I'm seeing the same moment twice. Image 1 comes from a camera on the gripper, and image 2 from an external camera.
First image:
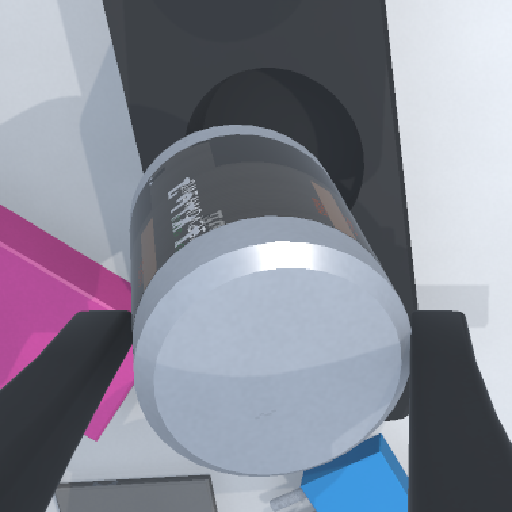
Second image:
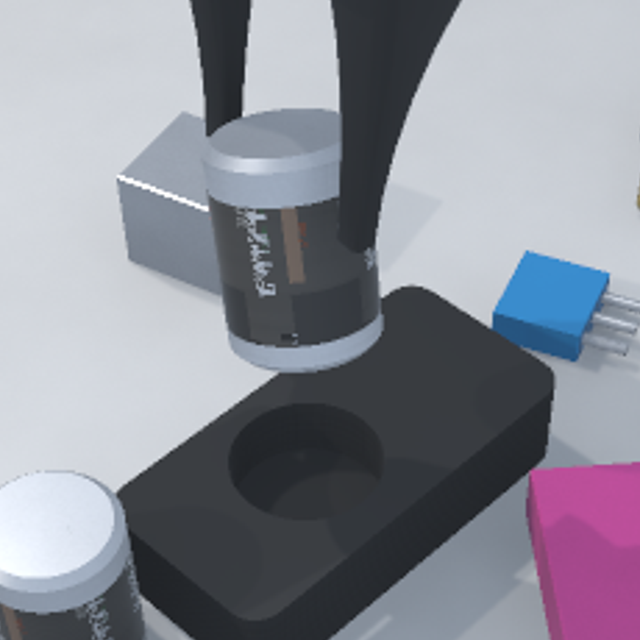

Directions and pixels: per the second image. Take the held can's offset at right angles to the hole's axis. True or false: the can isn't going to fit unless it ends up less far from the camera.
True

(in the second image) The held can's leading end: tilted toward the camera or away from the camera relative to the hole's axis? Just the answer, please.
Toward

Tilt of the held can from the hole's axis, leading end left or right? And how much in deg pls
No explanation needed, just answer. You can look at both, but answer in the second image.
4° right
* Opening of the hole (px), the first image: [274, 161]
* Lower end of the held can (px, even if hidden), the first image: [237, 221]
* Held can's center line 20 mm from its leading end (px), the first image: [254, 280]
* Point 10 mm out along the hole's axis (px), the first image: [265, 173]
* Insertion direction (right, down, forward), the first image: [0.00, -0.41, 0.91]
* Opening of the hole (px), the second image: [306, 459]
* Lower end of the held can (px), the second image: [307, 341]
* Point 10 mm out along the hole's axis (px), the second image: [305, 429]
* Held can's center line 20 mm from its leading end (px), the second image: [296, 249]
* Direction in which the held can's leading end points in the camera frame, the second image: [0.10, 0.83, 0.55]
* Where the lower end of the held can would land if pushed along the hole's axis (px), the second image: [311, 457]
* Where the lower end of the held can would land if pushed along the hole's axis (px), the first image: [273, 169]
